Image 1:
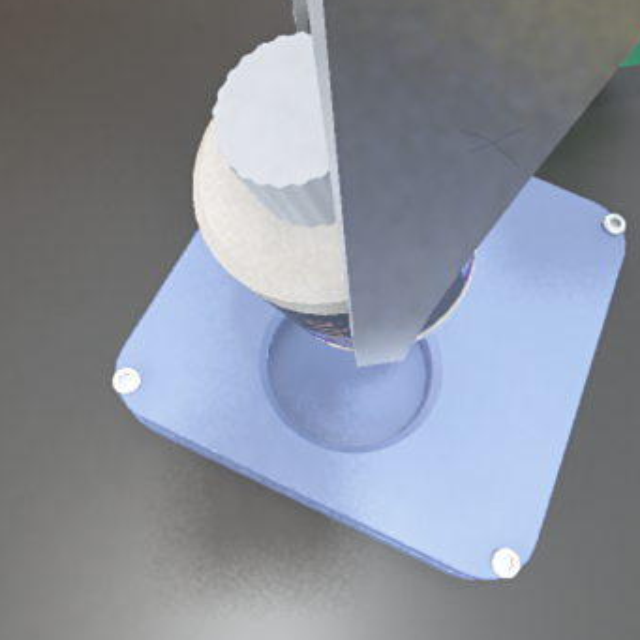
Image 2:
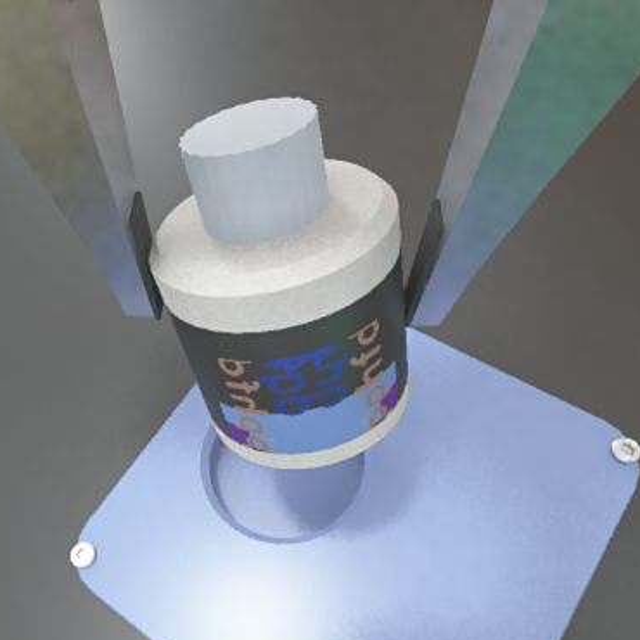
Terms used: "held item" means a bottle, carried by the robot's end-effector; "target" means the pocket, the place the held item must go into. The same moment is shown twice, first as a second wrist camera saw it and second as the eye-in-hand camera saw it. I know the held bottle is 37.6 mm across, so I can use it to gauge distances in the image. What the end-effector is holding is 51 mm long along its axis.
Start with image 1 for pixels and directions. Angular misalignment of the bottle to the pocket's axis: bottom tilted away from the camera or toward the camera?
Away
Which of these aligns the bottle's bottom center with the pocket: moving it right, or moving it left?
Right
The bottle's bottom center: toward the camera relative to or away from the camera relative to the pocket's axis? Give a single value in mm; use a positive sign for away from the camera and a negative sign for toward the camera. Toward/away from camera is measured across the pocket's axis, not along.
+7.8
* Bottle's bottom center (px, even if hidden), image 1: (373, 256)
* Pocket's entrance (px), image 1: (351, 360)
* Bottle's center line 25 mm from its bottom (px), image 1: (343, 202)
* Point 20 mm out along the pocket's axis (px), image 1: (363, 329)
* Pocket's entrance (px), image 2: (284, 457)
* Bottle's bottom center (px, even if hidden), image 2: (309, 399)
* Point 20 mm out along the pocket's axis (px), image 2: (276, 427)
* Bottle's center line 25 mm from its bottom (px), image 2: (284, 290)
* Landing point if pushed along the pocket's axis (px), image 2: (317, 460)
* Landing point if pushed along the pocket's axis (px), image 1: (350, 328)
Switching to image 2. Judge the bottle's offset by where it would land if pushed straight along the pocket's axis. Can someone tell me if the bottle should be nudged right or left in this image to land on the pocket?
It should be nudged left.
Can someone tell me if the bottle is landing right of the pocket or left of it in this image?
It's landing right of it.
